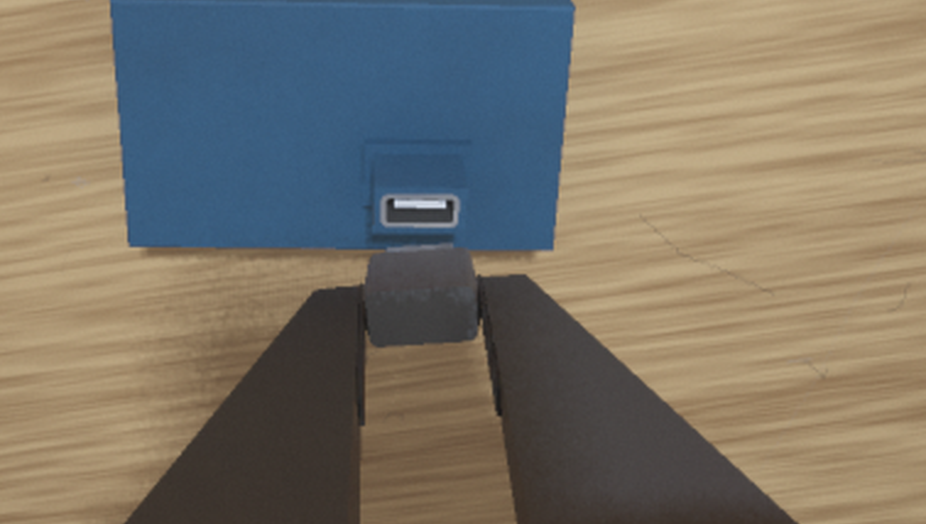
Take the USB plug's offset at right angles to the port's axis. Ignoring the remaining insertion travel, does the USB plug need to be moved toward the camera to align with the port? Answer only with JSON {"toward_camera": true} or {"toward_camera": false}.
{"toward_camera": true}
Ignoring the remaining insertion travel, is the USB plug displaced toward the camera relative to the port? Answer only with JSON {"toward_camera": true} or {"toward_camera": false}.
{"toward_camera": false}
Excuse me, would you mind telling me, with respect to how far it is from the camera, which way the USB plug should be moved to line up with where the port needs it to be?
Nearer the camera
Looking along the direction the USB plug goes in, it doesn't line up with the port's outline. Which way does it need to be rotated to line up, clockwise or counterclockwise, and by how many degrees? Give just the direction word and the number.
clockwise 5
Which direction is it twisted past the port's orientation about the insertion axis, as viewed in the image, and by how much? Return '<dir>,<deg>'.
counterclockwise,5
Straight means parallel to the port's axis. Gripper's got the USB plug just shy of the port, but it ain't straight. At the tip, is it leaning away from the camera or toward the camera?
Away
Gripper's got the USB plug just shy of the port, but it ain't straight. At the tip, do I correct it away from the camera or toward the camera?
Toward
